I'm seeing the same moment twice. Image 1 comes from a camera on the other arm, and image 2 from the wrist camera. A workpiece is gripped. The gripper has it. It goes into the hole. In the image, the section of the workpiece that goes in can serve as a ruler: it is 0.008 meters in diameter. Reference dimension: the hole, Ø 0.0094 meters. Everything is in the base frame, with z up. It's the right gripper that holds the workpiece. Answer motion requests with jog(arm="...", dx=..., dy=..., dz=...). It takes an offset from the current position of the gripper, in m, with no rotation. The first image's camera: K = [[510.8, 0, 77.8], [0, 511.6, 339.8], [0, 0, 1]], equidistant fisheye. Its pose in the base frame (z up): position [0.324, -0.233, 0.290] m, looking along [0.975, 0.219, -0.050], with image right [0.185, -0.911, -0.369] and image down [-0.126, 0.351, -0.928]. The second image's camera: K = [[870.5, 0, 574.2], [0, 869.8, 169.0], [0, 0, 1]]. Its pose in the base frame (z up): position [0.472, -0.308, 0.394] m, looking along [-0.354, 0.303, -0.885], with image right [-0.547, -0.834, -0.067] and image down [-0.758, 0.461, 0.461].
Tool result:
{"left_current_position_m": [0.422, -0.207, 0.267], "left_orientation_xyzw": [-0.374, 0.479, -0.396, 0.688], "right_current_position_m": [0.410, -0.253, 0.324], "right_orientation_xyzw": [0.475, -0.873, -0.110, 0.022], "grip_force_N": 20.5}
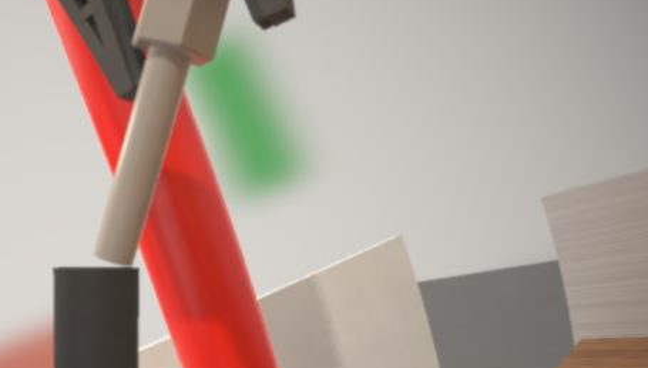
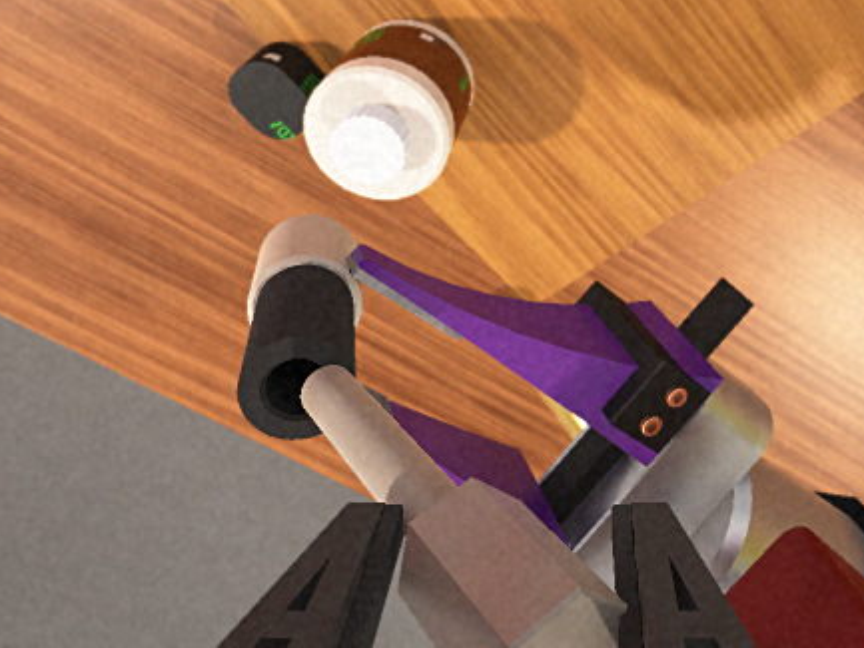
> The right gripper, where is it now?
[0.410, -0.253, 0.324]

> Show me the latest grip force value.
20.5 N
